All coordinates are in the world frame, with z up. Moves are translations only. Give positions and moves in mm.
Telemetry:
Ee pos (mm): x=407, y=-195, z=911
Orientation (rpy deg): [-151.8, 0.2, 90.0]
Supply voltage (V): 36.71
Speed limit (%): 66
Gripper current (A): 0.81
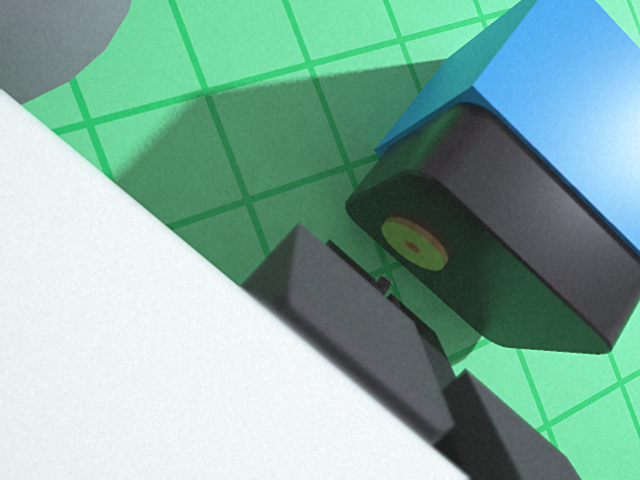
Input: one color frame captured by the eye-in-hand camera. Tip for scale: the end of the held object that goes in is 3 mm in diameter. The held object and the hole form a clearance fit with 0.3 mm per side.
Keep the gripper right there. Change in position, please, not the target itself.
x=0, y=0, z=0
